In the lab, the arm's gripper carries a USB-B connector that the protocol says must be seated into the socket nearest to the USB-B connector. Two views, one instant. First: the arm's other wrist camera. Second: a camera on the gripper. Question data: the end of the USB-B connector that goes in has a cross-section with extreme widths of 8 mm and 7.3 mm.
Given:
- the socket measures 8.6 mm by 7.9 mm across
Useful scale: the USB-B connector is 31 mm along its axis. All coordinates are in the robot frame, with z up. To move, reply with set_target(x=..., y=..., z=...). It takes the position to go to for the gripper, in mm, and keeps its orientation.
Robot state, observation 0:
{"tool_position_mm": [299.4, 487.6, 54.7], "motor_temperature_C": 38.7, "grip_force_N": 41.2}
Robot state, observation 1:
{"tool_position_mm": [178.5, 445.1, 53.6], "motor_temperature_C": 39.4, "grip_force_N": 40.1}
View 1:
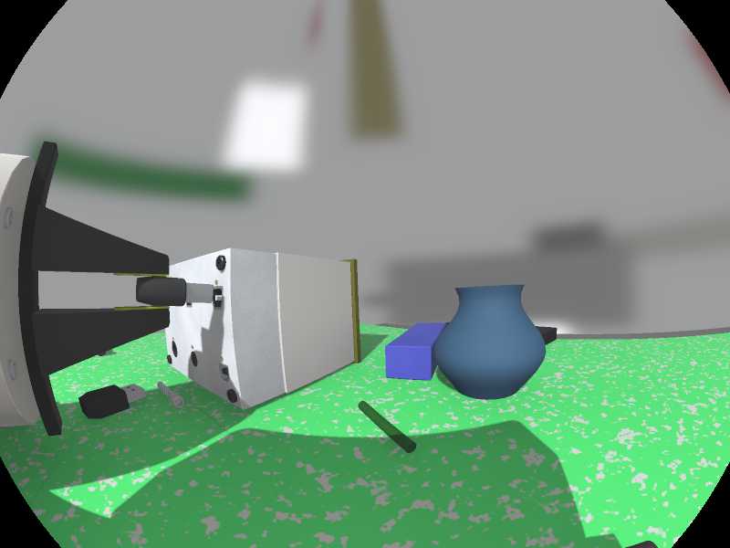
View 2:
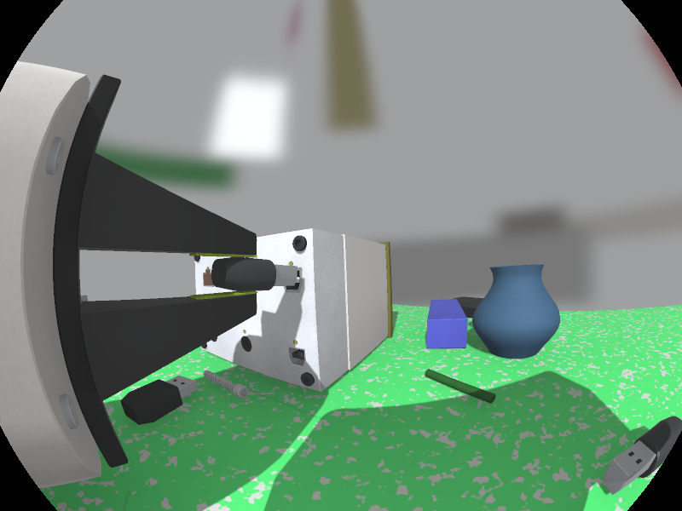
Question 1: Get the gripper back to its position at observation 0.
set_target(x=299.4, y=487.6, z=54.7)
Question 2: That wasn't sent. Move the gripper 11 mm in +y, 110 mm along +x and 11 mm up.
set_target(x=288.5, y=456.1, z=64.6)
